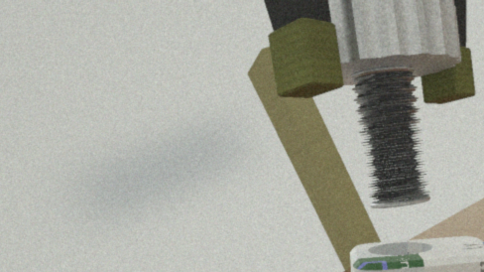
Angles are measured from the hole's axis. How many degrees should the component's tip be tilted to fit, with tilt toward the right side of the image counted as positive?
-4.8°

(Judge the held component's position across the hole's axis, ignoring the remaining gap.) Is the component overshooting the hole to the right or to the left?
right

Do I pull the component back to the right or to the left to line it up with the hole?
left
